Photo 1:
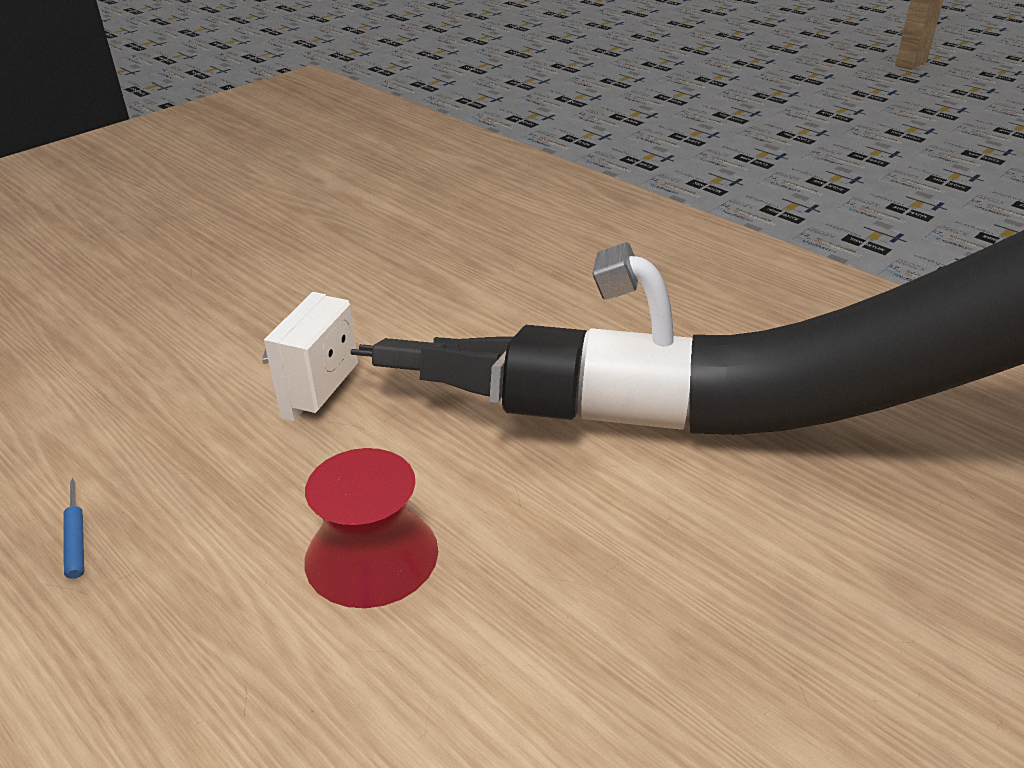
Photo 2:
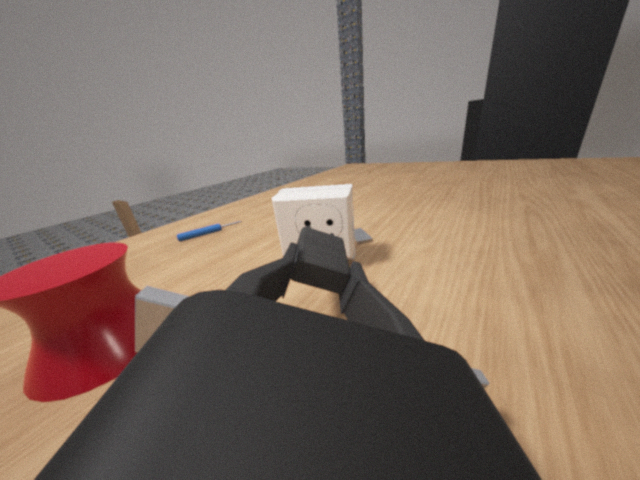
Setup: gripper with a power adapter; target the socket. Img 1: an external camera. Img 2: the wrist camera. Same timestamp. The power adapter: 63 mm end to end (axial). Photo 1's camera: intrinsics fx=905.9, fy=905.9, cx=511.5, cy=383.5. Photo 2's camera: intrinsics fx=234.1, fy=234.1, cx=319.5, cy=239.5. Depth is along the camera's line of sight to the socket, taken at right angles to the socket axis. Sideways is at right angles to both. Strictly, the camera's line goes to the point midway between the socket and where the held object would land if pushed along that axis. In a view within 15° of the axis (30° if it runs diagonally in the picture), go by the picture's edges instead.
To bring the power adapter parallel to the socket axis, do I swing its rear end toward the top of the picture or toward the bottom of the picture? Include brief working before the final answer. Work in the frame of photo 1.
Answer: Tip at [355, 349]
30 mm back along its center line: [395, 353]
If it were straight, that would be at [392, 357]
The difference has a component of 4.5 px toward the top of the picture
At about 1.39 px/mm, that's 4.5 / 1.39 = 3.2 mm
Its rear end leans asin(3.2 / 30) = 6° that way, so its tip points toward the bottom of the picture
Final answer: Down

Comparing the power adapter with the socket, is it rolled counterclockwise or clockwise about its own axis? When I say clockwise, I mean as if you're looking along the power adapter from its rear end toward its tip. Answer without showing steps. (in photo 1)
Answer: Clockwise

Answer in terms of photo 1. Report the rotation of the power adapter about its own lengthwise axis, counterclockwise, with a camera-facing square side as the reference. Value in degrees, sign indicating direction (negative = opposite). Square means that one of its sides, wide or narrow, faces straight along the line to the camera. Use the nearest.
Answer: 12

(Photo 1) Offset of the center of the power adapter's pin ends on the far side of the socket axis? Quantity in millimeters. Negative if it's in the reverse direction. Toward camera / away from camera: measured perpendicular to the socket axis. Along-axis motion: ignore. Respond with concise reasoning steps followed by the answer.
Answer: Photo 1: tip at [355, 349], socket at [337, 345]
Photo 2: tip at [320, 231], socket at [318, 222]
Let g be the gap along the axis, d the offset away from photo 1's camera, and s the offset downward in photo 1
s ≈ -0.3 mm
In photo 1 it looks 13.1 mm out along the axis: 0.89 g + 0.46 d = 13.1
In photo 2 it looks 4.5 mm across the axis (right is positive): 0.99 d - 0.14 s = 4.5
Solving: g = 12.4 mm, d = 4.5 mm
Final answer: 4.5

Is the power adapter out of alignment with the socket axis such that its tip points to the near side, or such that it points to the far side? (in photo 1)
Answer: Near side

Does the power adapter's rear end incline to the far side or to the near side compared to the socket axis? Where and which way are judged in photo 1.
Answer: Far side
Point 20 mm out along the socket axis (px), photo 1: [361, 351]
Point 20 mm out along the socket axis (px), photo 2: [313, 232]
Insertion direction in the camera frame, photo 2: [0.18, -0.43, 0.89]
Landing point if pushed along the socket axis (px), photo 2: [323, 225]
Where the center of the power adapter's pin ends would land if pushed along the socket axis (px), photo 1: [340, 346]

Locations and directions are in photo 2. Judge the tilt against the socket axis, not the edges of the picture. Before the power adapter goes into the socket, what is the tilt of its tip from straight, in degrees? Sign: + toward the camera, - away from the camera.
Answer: -5°

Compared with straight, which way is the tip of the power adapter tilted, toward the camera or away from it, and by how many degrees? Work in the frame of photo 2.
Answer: Away from the camera, 5°
